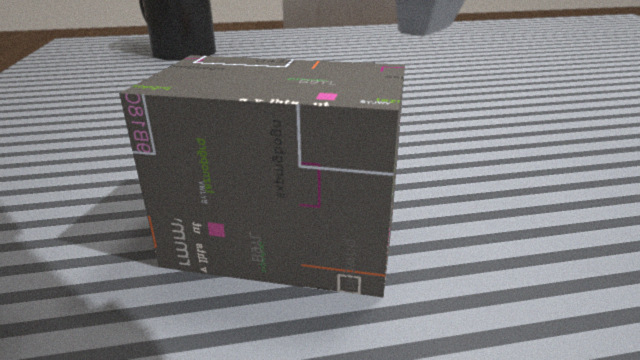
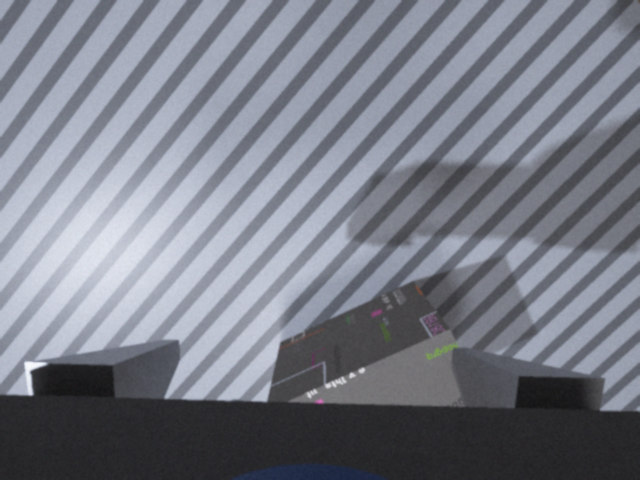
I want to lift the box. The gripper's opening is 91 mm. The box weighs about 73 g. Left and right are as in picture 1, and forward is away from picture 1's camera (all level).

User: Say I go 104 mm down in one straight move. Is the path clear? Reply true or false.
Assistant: false
